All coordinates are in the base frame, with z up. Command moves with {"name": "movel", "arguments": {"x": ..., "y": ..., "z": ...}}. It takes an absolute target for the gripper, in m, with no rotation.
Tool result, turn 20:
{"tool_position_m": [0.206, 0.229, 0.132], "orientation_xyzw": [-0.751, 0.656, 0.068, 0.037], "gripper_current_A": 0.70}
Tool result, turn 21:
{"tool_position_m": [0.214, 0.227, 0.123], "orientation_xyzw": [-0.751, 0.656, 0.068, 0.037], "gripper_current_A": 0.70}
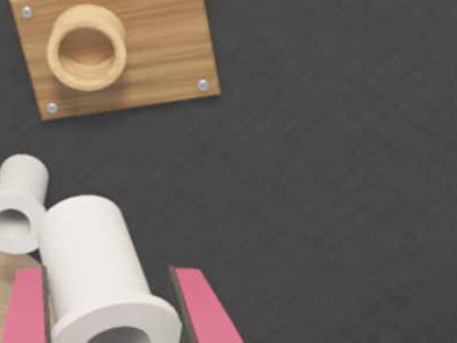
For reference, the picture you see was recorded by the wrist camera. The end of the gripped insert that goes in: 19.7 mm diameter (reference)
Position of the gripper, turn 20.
[0.206, 0.229, 0.132]

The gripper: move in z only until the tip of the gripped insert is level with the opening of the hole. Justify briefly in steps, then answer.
Now at [0.214, 0.227, 0.123]
Move by [0.000, 0.000, -0.092]
x: 0.214 + 0.000 = 0.214
y: 0.227 + 0.000 = 0.227
z: 0.123 - 0.092 = 0.031
Answer: {"name": "movel", "arguments": {"x": 0.214, "y": 0.227, "z": 0.031}}

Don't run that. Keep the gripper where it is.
{"name": "movel", "arguments": {"x": 0.214, "y": 0.227, "z": 0.123}}

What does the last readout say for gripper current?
0.70 A
